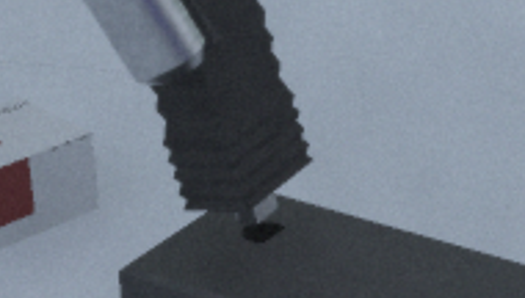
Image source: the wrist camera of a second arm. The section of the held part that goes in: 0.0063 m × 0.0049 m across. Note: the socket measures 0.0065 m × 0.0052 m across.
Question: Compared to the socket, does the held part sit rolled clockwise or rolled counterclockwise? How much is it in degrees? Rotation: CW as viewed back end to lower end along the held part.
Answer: Can't tell exactly from this view: somewhere between 20 degrees clockwise and 10 degrees counterclockwise. A closer look or another angle would help.
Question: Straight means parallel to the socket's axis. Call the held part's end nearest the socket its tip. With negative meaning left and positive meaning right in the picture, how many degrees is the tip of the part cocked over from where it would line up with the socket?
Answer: 13°
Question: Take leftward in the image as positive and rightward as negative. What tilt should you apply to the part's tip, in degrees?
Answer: 13°
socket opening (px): [263, 232]
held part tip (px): [258, 215]
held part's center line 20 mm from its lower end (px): [219, 87]
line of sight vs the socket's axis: 62 degrees
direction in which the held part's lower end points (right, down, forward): [0.26, 0.86, 0.43]
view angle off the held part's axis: 68 degrees
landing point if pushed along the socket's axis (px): [259, 235]
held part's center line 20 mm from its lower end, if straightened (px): [253, 86]
